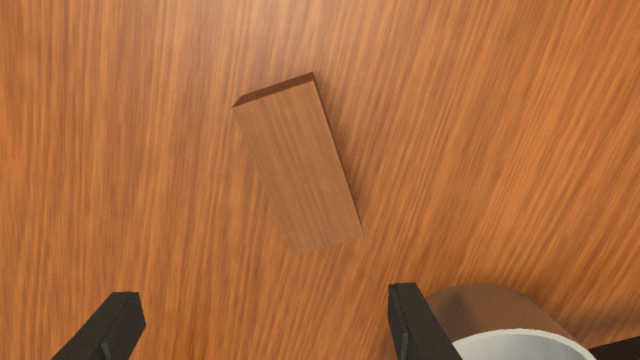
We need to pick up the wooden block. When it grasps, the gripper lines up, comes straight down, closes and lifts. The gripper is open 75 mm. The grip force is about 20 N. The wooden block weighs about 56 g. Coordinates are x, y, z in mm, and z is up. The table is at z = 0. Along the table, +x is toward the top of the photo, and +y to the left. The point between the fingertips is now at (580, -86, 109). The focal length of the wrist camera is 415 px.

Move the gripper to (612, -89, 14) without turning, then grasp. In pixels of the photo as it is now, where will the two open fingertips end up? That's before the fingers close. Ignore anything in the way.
(210, 127) and (363, 123)

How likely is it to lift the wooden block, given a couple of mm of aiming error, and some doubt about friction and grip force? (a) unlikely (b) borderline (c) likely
c
